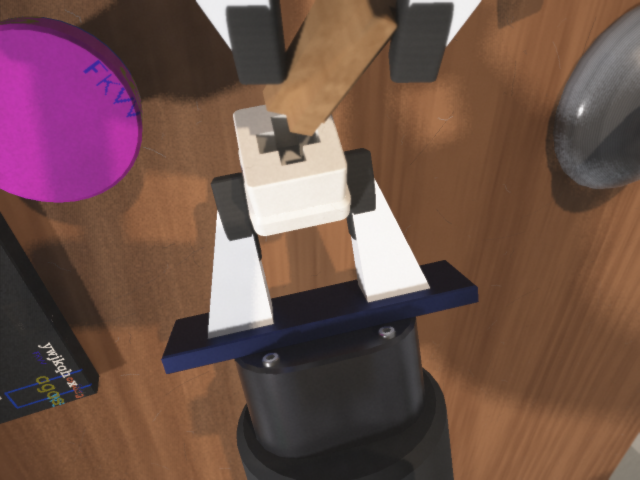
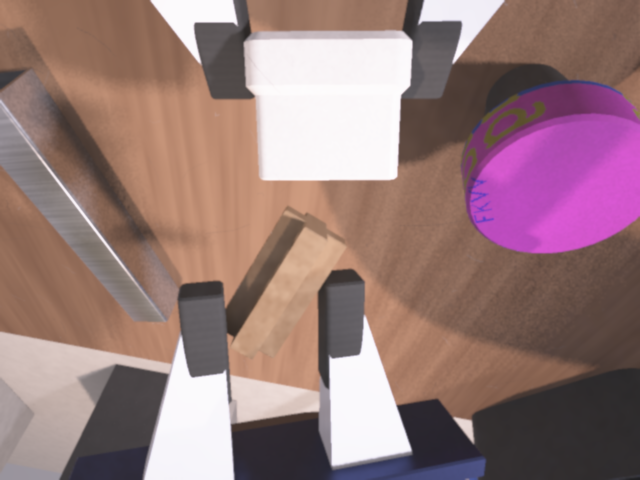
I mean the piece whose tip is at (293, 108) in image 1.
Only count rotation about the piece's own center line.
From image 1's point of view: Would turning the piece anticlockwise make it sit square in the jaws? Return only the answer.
No

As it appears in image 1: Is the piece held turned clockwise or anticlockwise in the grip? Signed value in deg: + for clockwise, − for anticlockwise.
-15

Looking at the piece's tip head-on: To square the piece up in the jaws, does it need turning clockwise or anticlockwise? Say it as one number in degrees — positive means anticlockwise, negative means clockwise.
15

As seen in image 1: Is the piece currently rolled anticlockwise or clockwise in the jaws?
Anticlockwise
